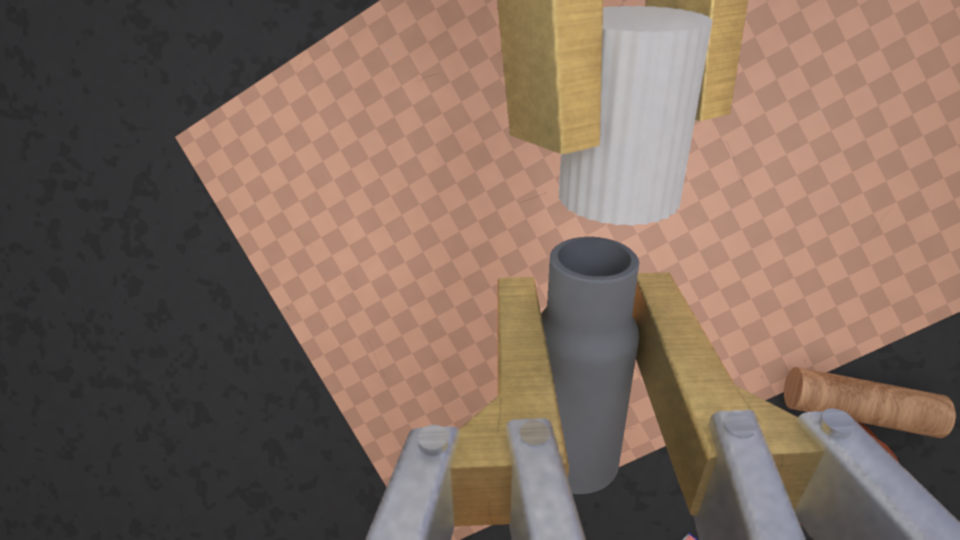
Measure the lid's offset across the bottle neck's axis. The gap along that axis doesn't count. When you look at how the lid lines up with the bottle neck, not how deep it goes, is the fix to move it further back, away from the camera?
No
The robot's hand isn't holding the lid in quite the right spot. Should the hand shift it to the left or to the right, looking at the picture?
It should shift it to the left.
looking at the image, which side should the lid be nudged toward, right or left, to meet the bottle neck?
left
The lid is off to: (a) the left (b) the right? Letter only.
b
